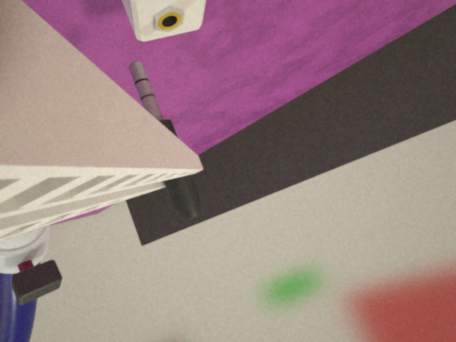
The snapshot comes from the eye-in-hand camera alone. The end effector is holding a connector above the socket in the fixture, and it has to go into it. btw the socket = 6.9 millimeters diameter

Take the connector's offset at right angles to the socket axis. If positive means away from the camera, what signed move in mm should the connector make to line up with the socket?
-8.2 mm
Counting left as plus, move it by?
-20.5 mm
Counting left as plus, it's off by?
20.5 mm
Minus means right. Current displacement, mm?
20.5 mm
